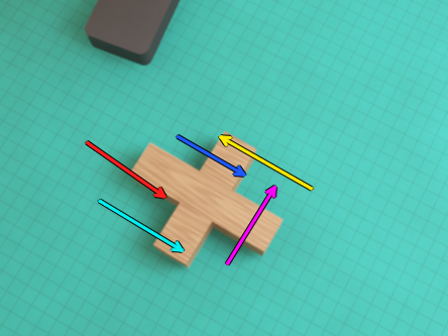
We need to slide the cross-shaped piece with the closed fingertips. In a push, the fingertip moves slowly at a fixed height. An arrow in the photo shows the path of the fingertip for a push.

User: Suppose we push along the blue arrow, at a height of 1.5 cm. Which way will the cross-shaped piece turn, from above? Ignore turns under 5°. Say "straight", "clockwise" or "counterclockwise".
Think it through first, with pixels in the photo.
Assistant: The push goes from [178, 136] to [243, 174].
In the photo, it goes mostly right.
The center of mass is at [206, 199].
The push's line passes above the center of mass.
Pushing right, above the center of mass, turns it clockwise.
Answer: clockwise
